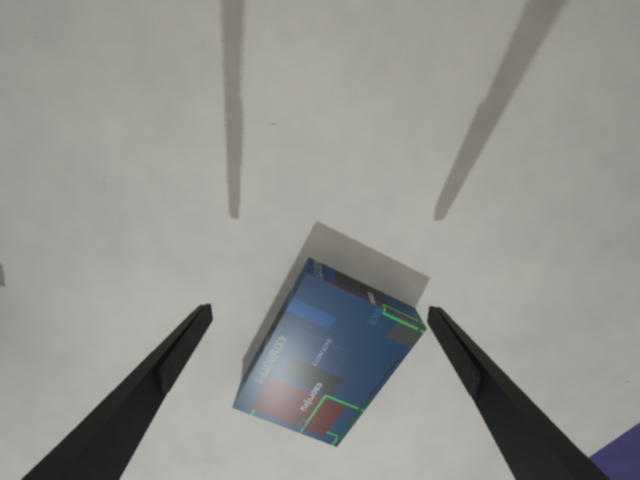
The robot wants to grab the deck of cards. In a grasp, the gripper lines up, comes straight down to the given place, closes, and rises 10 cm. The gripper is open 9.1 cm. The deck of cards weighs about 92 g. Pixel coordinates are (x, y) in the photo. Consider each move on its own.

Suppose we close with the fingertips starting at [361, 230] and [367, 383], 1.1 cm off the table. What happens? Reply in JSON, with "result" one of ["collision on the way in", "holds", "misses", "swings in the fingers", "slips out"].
{"result": "collision on the way in"}

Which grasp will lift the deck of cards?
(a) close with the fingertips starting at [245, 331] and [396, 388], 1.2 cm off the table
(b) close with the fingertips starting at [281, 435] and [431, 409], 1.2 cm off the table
(a)

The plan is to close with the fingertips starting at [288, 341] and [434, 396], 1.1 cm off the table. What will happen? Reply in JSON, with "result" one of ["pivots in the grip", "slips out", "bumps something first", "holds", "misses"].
{"result": "bumps something first"}

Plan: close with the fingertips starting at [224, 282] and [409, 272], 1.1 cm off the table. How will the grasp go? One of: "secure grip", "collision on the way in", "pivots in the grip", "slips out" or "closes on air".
slips out

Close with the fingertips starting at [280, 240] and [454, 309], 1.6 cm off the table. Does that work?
No.

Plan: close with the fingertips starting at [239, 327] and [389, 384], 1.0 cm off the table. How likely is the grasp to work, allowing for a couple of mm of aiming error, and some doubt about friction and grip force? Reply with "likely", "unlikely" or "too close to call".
likely

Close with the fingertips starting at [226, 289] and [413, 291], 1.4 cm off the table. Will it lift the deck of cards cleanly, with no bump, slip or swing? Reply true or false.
false

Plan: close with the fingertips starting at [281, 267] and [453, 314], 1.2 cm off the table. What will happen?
A finger catches its edge, and pushes it aside.

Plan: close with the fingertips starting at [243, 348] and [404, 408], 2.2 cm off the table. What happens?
The fingers miss it, and close on air.
